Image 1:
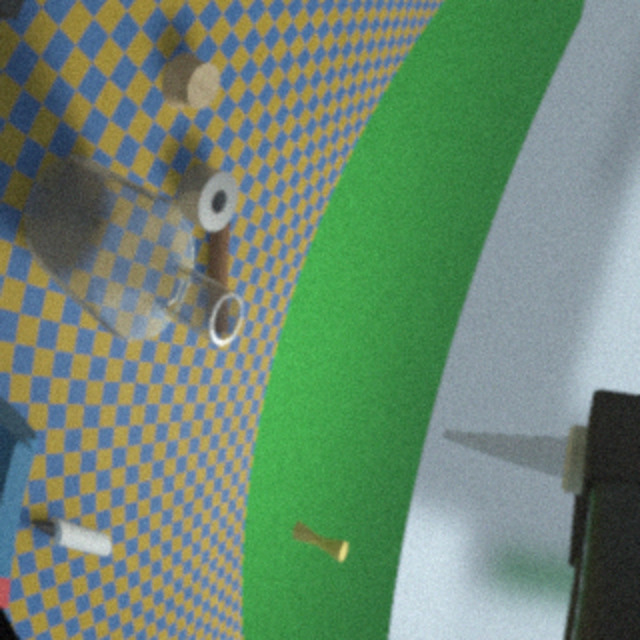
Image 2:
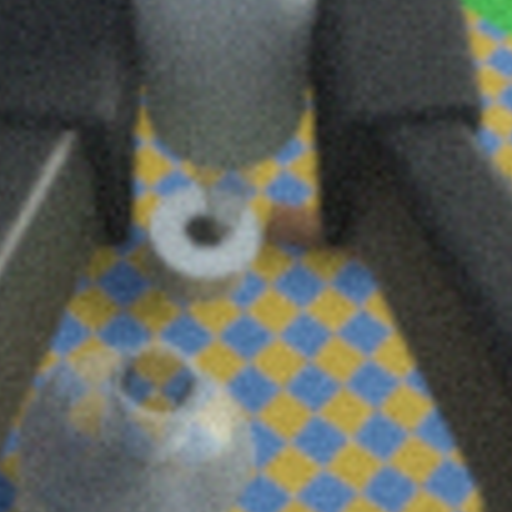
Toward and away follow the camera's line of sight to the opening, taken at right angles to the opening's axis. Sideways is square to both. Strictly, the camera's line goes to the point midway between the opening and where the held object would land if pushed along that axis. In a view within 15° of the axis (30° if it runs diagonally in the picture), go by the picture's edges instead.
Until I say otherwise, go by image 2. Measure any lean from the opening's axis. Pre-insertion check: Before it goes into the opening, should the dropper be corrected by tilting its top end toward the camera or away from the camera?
Its top end should be tilted 3° away from the camera.
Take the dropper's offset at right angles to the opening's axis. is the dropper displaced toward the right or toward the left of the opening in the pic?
toward the right
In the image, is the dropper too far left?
No
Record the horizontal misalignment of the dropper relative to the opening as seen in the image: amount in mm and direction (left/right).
2.2 mm right
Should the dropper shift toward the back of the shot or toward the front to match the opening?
Toward the back
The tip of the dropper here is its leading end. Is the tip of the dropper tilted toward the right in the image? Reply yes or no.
yes
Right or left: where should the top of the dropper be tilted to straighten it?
right
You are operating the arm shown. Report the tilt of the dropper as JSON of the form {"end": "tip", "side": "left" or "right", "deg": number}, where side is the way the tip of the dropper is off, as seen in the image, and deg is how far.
{"end": "tip", "side": "right", "deg": 8}
